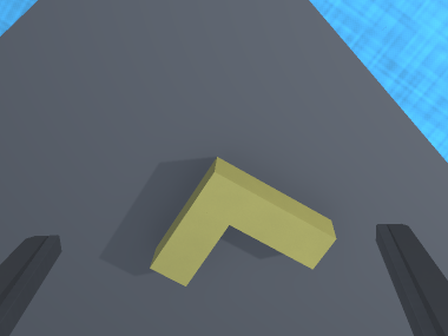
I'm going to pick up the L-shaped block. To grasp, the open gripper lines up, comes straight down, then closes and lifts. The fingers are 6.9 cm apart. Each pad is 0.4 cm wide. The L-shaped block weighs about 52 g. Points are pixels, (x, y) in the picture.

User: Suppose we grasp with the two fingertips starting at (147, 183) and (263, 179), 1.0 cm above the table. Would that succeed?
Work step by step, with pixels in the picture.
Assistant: Way in: clear.
The fingers overlap it by 0.7 cm from their tips.
They meet a corner or a slope.
That's too steep for friction to hold.
Answer: No.
